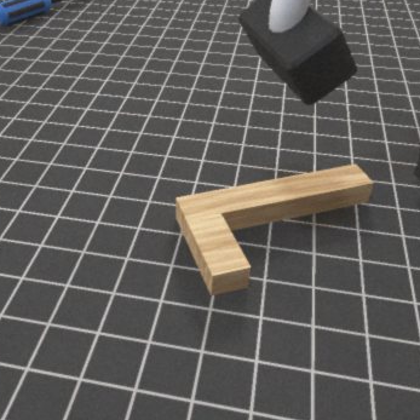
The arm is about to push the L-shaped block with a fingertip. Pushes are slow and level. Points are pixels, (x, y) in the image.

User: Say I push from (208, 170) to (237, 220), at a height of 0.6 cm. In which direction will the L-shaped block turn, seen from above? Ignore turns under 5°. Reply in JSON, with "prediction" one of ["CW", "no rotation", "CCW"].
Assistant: {"prediction": "CCW"}
